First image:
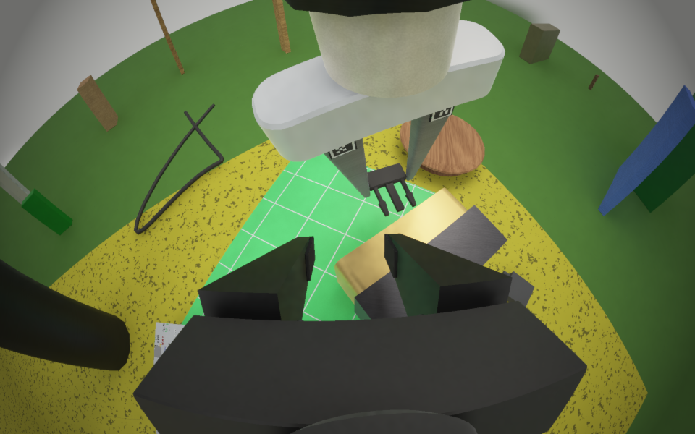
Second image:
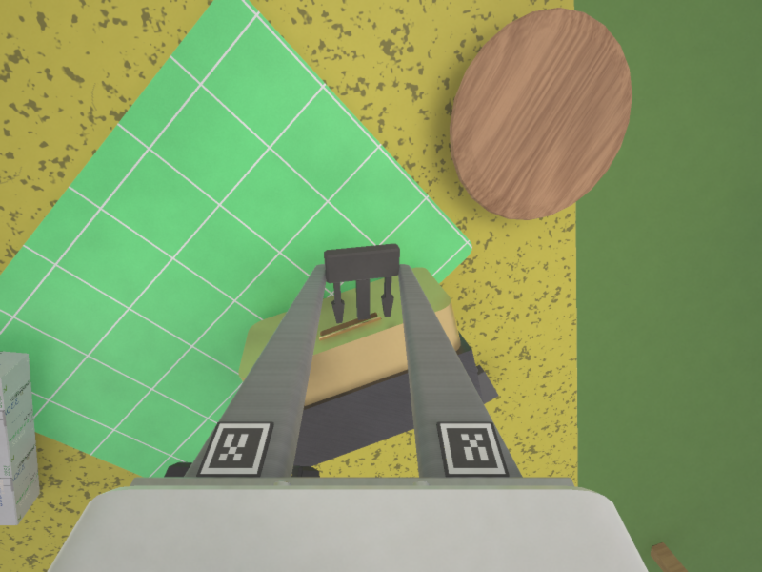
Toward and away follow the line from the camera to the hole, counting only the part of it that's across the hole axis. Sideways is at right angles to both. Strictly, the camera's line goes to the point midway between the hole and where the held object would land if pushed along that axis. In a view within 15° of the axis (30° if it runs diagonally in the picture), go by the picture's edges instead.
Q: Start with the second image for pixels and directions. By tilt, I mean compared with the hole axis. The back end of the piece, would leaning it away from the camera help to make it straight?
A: Yes
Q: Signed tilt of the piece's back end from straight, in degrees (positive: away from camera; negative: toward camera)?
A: -11°
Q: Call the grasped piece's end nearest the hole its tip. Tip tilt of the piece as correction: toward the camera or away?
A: As correction, the tip should be tilted 11° toward the camera.
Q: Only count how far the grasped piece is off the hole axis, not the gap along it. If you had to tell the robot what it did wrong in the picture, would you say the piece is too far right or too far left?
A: I'd say it's too far right.
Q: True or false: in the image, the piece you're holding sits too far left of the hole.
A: False
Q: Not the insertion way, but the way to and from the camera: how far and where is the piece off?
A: 9.0 mm too close to the camera
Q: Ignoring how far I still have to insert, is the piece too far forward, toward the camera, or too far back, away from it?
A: It's too far forward.
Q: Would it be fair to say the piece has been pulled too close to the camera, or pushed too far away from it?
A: pulled
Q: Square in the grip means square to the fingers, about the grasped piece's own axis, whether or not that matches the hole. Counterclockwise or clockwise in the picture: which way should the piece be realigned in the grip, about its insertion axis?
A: clockwise
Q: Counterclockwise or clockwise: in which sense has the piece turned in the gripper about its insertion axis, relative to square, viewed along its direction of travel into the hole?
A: Counterclockwise
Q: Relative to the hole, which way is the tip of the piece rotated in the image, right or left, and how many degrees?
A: Left, 14 degrees
